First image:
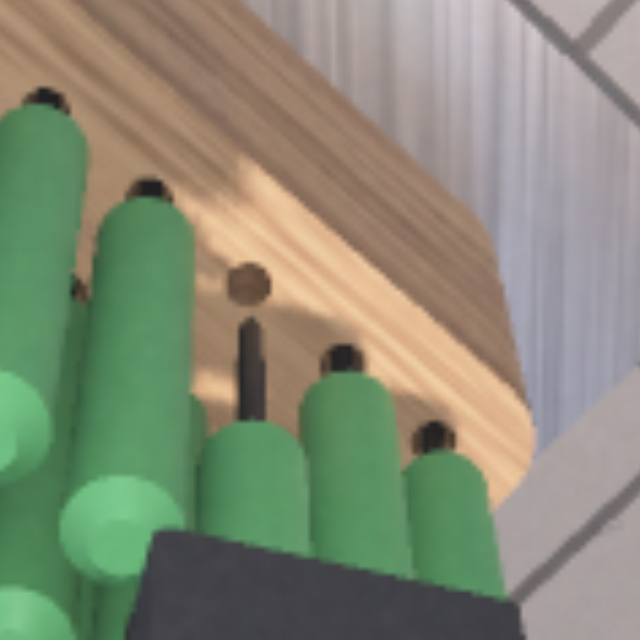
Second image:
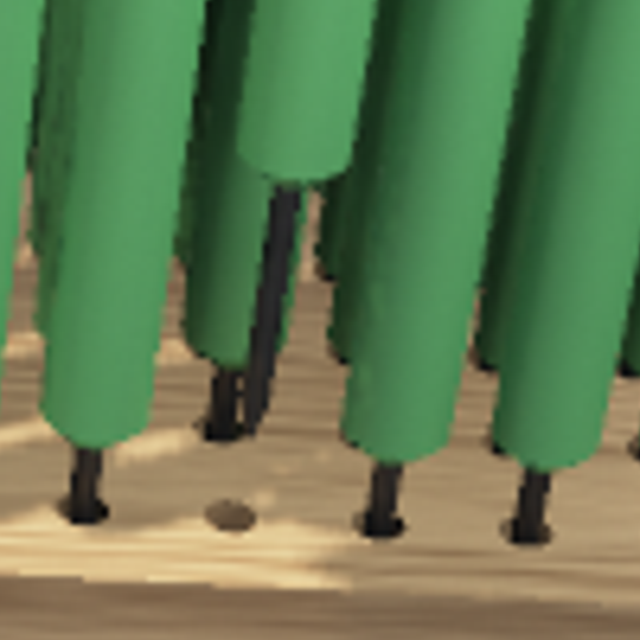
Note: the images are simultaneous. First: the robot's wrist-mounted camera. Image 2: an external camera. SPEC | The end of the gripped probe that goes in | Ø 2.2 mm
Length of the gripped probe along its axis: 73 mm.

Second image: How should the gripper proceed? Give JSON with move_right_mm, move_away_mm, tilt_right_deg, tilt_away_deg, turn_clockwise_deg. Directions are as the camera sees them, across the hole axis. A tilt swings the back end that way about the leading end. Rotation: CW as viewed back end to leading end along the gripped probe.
{"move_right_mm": -0.5, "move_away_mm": 0.6, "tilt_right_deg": 0, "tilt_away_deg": 0, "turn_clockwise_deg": 0}
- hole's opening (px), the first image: (248, 284)
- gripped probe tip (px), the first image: (250, 316)
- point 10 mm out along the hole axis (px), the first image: (248, 336)
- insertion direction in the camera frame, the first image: [0.01, -0.61, 0.79]
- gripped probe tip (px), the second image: (249, 439)
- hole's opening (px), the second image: (230, 516)
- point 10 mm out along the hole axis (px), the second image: (246, 410)
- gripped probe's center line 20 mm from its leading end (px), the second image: (283, 216)
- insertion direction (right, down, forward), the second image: [-0.08, 0.79, 0.61]
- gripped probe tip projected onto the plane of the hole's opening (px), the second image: (236, 522)
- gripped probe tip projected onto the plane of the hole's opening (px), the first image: (250, 276)
